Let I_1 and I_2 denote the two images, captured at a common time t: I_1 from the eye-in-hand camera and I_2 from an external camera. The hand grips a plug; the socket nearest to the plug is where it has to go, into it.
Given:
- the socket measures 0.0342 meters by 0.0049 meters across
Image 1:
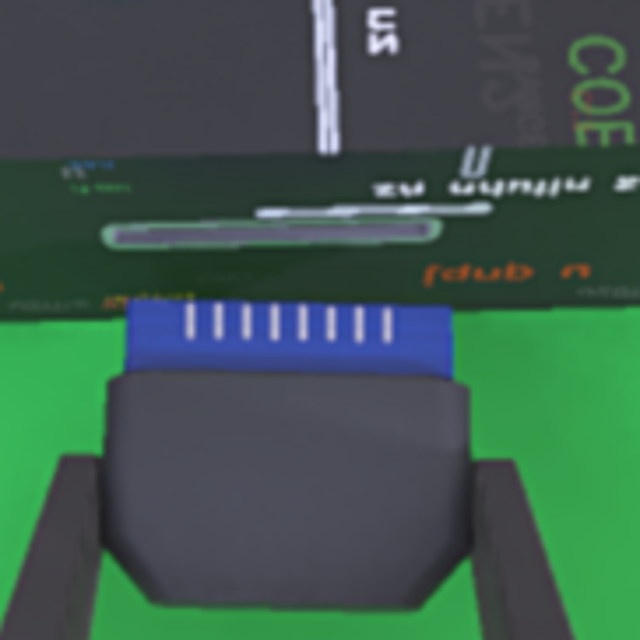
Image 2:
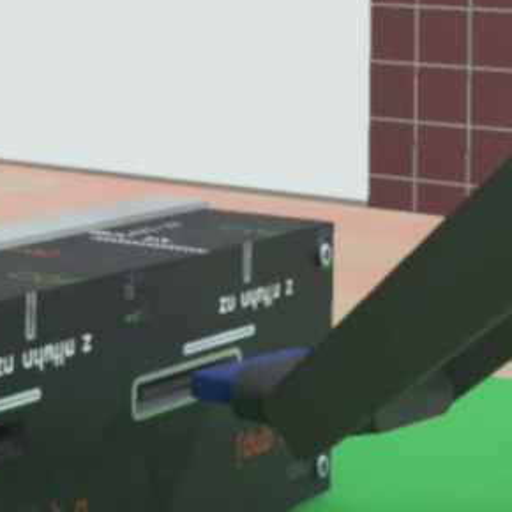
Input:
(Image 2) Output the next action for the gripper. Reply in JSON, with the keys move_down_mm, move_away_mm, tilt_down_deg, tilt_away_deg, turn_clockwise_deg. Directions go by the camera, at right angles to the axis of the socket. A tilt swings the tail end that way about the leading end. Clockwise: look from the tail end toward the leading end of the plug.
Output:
{"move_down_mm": 3.2, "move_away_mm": -0.9, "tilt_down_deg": -2, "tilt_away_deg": 2, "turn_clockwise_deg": -1}
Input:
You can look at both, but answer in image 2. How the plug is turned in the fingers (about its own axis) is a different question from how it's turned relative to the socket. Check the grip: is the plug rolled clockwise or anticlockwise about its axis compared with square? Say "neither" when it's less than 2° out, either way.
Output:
neither
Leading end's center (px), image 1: (289, 308)
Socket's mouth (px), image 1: (271, 233)
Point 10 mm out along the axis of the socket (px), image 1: (273, 320)
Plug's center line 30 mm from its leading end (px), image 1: (284, 598)
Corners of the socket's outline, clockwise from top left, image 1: (110, 228), (432, 220), (428, 237), (115, 245)
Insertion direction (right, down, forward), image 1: [-0.02, -0.93, 0.37]
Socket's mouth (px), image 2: (188, 382)
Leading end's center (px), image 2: (244, 371)
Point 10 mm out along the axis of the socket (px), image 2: (241, 391)
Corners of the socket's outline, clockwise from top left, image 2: (135, 384), (237, 352), (237, 380), (135, 415)
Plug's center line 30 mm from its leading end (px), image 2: (411, 403)
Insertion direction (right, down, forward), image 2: [-0.79, -0.01, 0.61]
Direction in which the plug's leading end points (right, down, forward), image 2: [-0.77, -0.02, 0.64]
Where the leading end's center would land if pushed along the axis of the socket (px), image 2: (193, 363)
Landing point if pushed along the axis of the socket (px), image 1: (286, 222)
